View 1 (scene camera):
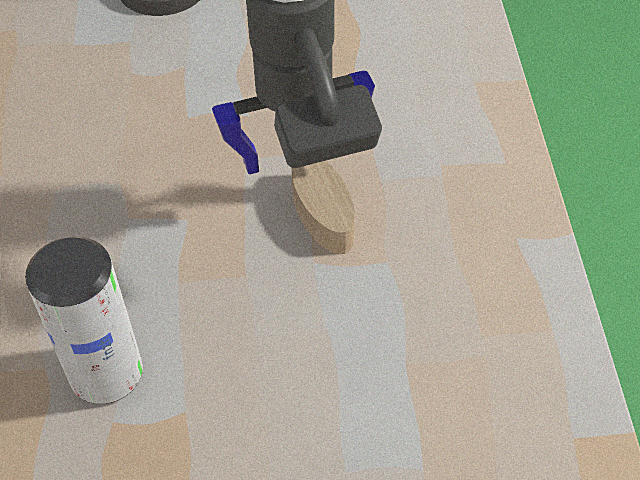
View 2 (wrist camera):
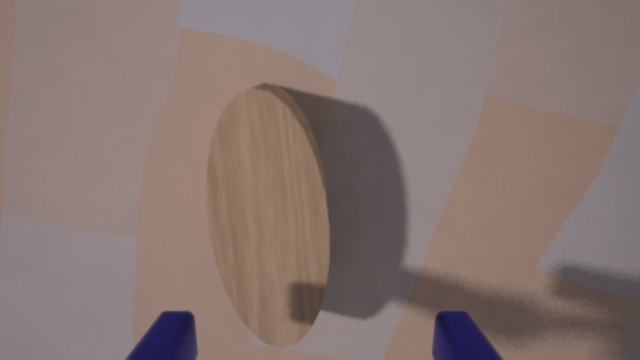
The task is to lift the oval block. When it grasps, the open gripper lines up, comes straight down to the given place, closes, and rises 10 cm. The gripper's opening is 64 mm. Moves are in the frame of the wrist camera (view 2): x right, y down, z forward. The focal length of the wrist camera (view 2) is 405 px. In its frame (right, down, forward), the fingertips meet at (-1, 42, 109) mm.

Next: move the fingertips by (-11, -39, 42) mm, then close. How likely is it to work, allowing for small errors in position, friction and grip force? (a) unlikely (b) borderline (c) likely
c

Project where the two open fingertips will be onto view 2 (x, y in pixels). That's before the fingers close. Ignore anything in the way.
(201, 188) and (372, 189)

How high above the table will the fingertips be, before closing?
5 mm

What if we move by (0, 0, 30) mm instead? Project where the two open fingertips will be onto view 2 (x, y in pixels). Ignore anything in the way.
(223, 301) and (408, 301)
